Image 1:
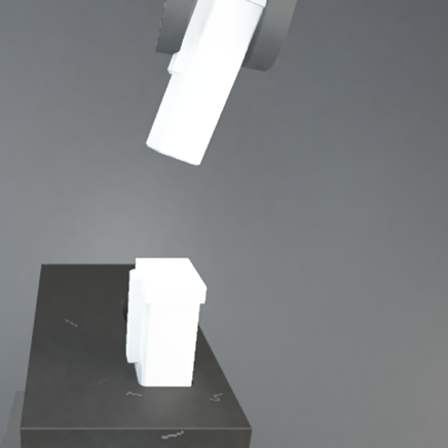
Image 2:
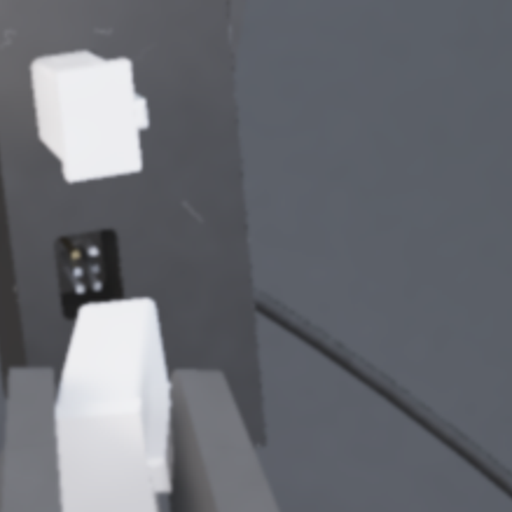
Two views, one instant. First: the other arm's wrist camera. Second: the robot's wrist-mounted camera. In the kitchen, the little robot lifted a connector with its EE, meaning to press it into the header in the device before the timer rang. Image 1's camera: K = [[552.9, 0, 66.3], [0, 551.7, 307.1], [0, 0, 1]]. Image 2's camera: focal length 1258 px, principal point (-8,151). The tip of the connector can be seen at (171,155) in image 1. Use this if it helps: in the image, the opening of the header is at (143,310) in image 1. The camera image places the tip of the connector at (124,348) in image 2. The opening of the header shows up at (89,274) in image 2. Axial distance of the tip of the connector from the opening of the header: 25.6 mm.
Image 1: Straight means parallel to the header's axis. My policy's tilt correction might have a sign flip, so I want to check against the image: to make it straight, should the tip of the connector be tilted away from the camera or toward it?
The tip should be tilted away from the camera.
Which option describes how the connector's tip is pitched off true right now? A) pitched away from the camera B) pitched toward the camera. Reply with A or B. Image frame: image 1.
B
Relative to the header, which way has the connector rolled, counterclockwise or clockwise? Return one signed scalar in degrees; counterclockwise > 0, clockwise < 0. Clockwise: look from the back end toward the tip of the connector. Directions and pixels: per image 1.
3.2
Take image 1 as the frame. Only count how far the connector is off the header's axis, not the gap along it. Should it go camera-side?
No.
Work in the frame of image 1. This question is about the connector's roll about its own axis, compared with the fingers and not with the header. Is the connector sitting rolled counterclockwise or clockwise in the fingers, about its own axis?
Counterclockwise
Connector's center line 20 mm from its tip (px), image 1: (228,10)
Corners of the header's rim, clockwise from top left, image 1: (119,299), (159,299), (168,322), (124,322)
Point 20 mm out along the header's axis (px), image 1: (150,191)
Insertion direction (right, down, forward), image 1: [0.00, 0.92, 0.40]
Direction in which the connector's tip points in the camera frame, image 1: [-0.32, 0.88, 0.34]
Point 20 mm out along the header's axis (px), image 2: (137,336)
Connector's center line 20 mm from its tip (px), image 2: (105,462)
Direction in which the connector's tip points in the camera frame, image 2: [0.17, -0.27, 0.95]
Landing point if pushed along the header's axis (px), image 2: (65,266)
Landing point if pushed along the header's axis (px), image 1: (159,313)
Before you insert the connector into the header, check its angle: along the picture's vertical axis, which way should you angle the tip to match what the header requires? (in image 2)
Down
